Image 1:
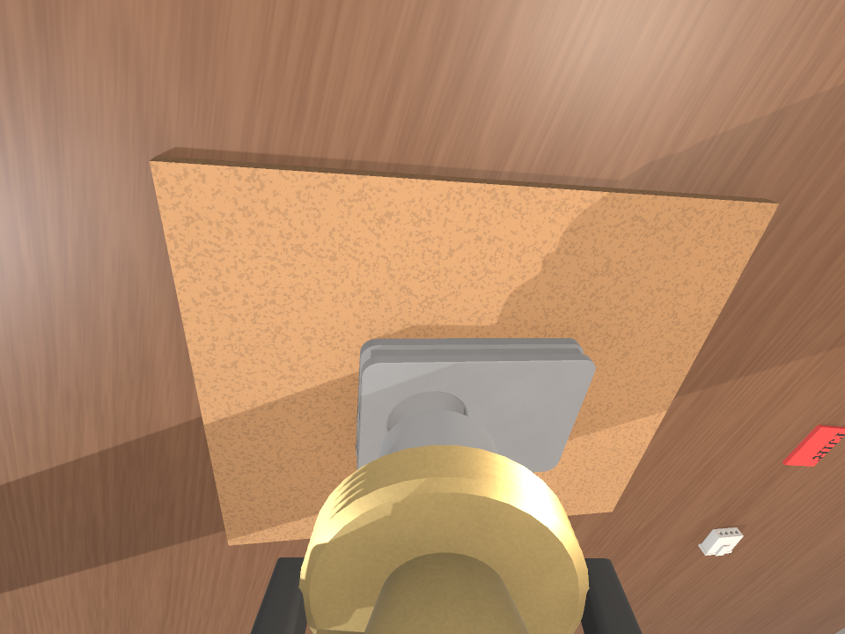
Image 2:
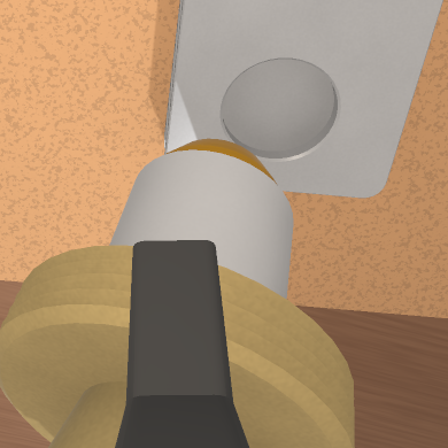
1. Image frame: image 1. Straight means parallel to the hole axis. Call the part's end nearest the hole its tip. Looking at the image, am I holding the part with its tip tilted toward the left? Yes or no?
No

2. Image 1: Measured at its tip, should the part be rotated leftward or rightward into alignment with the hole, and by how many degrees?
Leftward, 7°

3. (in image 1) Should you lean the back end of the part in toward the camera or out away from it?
away

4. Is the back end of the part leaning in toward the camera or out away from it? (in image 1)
toward

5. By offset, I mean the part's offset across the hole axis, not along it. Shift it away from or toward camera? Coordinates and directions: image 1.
Away
